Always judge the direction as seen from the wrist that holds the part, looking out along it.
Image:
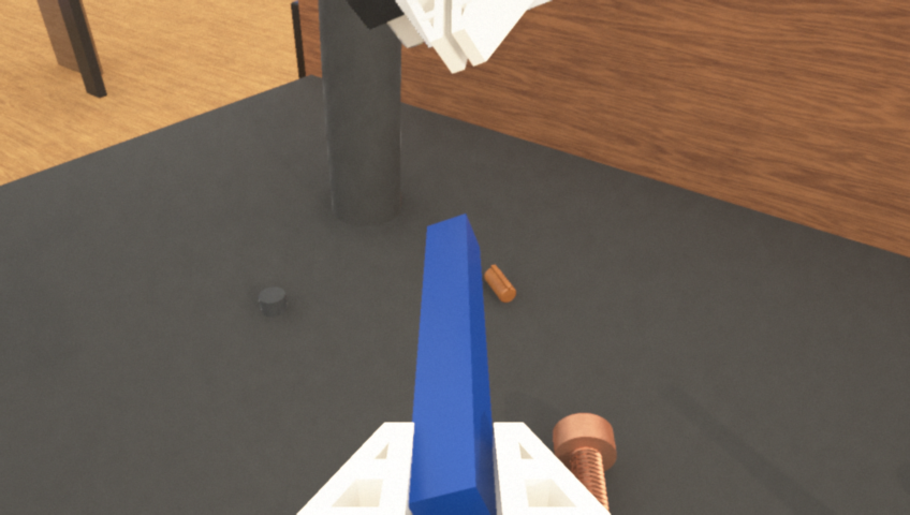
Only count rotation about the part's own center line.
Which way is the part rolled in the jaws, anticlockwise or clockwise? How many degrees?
Anticlockwise, 20.6°
